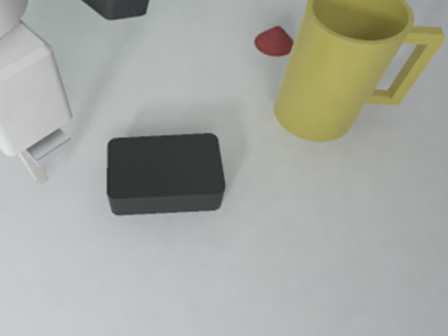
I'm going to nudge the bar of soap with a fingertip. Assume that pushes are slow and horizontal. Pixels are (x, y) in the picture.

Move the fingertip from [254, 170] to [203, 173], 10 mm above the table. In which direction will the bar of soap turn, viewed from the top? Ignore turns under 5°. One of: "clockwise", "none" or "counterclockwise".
none

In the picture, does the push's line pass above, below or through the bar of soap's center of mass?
Through it

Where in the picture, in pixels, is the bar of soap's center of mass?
[164, 173]

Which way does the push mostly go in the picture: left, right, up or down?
left
